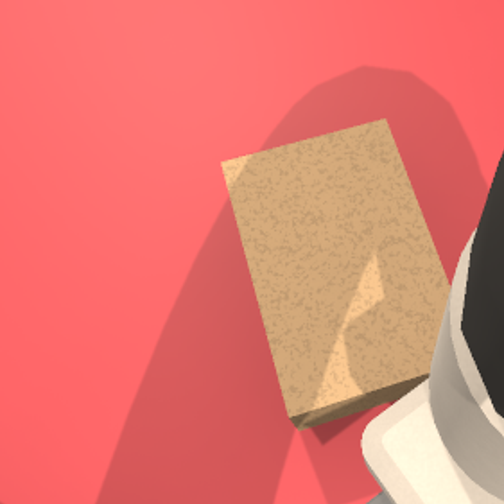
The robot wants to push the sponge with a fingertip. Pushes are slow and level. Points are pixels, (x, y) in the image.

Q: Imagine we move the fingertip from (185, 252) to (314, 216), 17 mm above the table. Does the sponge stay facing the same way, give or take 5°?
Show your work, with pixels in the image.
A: In the image, it goes mostly right.
The center of mass is at (343, 269).
The push's line passes above the center of mass.
Pushing right, above the center of mass, turns it clockwise.
Answer: No.
